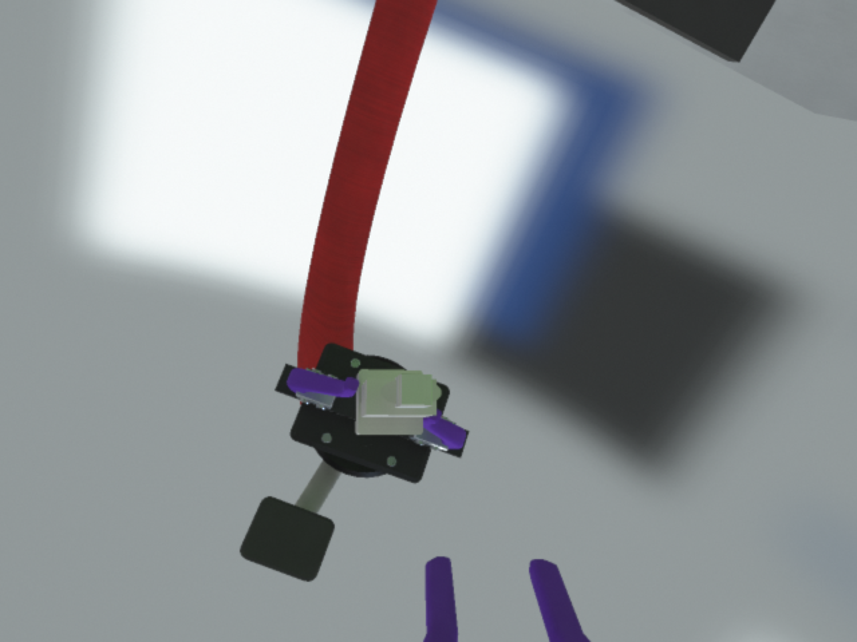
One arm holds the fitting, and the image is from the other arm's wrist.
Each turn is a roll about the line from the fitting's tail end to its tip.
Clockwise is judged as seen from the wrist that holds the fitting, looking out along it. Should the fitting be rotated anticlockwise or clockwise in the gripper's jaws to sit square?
anticlockwise
